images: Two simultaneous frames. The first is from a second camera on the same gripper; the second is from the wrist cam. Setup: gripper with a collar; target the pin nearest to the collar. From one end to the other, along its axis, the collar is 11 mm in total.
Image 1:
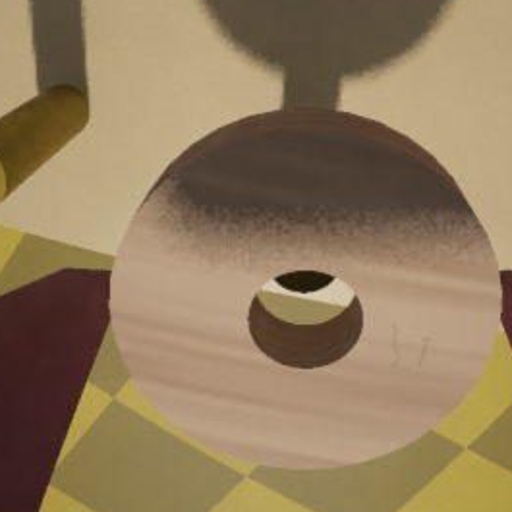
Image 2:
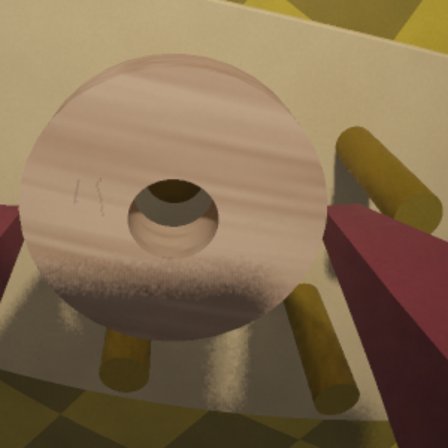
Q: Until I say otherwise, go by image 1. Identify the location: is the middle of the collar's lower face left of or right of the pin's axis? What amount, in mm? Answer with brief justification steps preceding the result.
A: Leading end at (305, 280), pin at (303, 259)
Gap along the axis ≈ 6.9 mm
Pushed straight on, it lands at (305, 259)
Its miss has a component of 1.8 px right
Scale that way ≈ 6.93 px/mm
Offset = 1.8 / 6.93 = 0.3 mm
Answer: 0.3 mm right
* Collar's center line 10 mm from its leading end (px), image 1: (305, 316)
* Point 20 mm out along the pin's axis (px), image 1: (303, 328)
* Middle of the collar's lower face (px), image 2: (173, 191)
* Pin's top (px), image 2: (174, 176)
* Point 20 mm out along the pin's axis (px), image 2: (174, 225)
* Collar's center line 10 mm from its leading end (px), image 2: (173, 216)
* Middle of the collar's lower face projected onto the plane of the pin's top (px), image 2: (173, 175)
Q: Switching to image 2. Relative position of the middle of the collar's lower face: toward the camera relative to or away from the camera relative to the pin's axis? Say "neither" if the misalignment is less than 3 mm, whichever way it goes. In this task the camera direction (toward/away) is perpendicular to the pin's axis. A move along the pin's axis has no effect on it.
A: neither
